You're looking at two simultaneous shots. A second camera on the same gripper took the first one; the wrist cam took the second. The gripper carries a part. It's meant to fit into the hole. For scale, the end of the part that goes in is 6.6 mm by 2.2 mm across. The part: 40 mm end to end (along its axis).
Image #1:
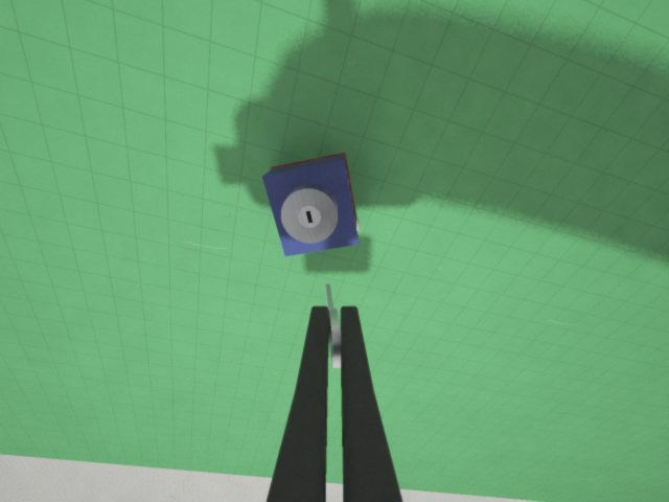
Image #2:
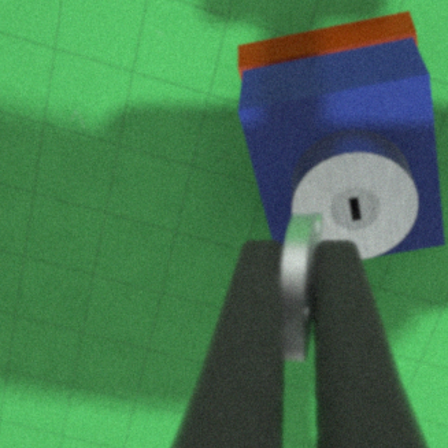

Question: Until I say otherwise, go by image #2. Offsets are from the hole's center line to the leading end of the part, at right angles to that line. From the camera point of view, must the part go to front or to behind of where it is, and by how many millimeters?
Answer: To behind, 22.8 mm
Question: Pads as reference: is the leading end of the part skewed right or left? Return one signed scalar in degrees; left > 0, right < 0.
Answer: -6
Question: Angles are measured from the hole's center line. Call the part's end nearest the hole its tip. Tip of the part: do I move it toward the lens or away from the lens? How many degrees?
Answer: Toward the lens, 13°
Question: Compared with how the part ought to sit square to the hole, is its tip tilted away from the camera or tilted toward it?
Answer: Away from the camera
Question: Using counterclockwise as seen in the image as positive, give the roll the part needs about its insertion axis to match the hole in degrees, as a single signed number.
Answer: 11
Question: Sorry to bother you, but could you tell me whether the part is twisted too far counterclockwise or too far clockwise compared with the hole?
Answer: Clockwise
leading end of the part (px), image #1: [327, 285]
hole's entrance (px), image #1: [309, 216]
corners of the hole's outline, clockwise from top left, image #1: [305, 211], [310, 210], [312, 222], [308, 223]
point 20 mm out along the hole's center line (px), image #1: [305, 229]
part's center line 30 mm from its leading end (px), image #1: [334, 338]
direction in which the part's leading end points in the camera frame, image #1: [-0.11, -0.59, 0.80]
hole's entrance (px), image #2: [355, 209]
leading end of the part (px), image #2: [317, 218]
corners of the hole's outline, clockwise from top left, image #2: [348, 198], [358, 196], [362, 219], [352, 221]
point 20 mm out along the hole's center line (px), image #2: [362, 255]
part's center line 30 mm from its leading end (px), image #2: [299, 288]
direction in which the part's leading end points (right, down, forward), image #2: [0.11, -0.39, 0.91]
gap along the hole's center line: 37.5 mm
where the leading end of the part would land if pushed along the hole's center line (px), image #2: [310, 131]
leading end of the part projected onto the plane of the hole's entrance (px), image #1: [330, 252]
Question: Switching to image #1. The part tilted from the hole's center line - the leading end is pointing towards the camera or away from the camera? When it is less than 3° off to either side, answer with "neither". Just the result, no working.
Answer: towards
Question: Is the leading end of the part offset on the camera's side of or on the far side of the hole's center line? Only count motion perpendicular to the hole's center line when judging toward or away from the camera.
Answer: far side
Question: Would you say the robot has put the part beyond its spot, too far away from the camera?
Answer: Yes
